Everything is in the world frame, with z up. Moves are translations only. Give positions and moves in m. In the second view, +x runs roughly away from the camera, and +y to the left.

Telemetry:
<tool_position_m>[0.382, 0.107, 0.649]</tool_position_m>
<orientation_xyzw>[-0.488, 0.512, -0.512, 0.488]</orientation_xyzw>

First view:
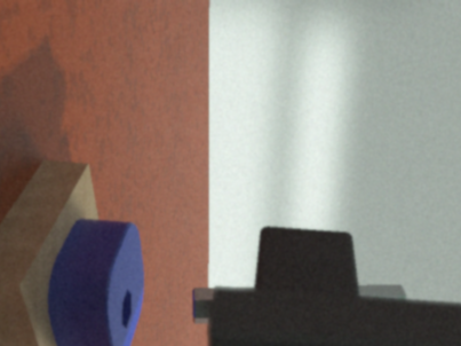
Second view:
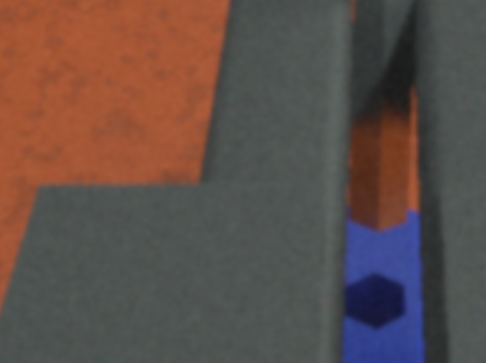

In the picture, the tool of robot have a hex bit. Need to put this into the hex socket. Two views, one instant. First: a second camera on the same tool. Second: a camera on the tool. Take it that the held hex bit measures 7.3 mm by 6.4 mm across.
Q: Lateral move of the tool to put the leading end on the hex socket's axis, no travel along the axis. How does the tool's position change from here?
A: [-0.002, 0.000, 0.000]

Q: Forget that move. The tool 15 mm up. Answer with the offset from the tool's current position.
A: [0.000, 0.000, 0.015]
